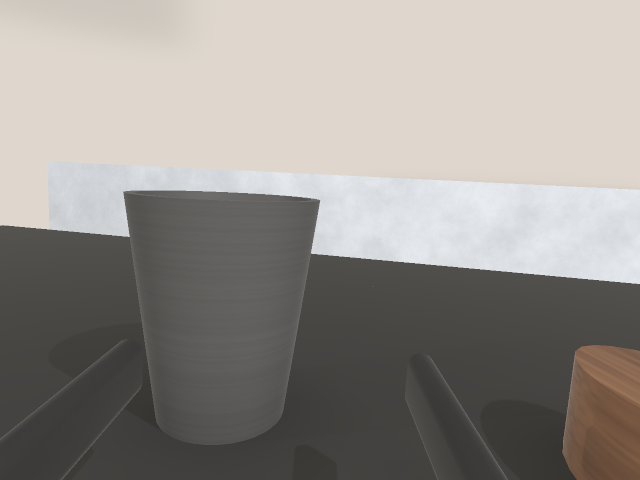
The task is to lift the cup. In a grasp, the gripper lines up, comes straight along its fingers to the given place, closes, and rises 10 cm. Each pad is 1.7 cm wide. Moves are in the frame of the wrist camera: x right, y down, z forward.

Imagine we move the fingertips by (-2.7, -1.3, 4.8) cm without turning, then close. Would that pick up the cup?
Yes.

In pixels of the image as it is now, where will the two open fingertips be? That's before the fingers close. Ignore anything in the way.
(124, 298) and (313, 307)
